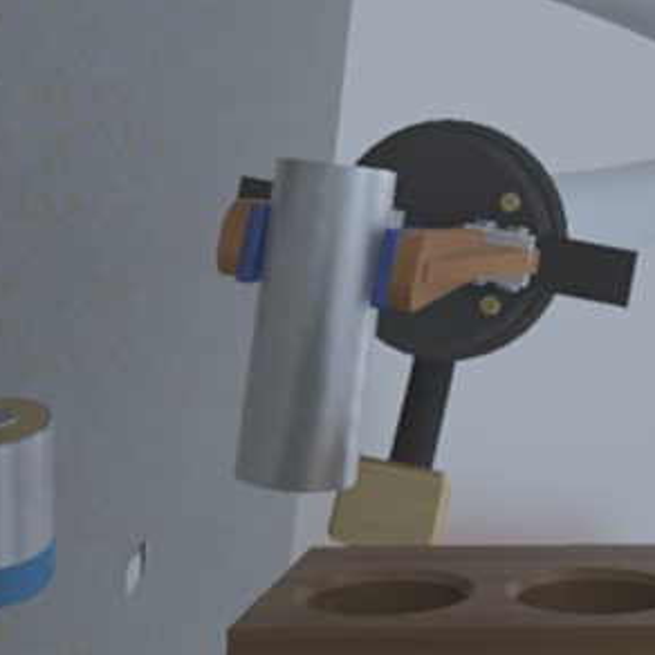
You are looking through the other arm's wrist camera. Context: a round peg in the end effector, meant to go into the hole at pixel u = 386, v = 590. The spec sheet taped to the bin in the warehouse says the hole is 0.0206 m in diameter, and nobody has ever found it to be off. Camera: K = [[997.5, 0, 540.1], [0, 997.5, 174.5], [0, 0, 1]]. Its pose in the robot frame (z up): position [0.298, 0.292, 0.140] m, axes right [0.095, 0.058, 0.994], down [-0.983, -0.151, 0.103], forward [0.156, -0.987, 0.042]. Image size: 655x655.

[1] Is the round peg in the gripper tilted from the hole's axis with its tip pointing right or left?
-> Left
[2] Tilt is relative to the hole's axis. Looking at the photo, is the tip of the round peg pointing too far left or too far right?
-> It's pointing too far left.
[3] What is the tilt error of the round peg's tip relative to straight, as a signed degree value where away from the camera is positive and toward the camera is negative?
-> +7°
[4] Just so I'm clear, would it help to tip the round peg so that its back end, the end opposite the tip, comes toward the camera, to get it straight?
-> No
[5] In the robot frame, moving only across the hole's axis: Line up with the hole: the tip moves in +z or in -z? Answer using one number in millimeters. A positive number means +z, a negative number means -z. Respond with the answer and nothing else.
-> 13
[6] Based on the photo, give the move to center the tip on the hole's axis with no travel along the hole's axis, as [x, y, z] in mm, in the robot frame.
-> [1.3, 5.7, 12.9]
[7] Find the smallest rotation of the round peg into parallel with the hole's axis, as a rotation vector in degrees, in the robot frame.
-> [-1, 7, -6]
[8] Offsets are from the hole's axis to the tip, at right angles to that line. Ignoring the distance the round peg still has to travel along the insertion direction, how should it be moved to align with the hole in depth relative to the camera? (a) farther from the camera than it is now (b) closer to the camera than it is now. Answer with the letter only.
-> b
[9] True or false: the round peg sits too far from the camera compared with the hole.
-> True
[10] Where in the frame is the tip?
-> [295, 475]
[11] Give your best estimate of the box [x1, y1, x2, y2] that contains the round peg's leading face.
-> [233, 459, 355, 493]
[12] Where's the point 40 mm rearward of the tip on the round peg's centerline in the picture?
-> [335, 180]
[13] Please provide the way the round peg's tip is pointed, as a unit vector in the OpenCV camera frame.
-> [-0.12, 0.99, -0.05]
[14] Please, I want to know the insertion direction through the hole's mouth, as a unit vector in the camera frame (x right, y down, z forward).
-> [0.00, 0.99, -0.15]
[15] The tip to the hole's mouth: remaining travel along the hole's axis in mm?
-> 14 mm
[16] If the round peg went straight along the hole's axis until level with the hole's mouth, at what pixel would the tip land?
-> [292, 580]
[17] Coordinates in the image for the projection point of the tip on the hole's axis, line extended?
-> [388, 480]
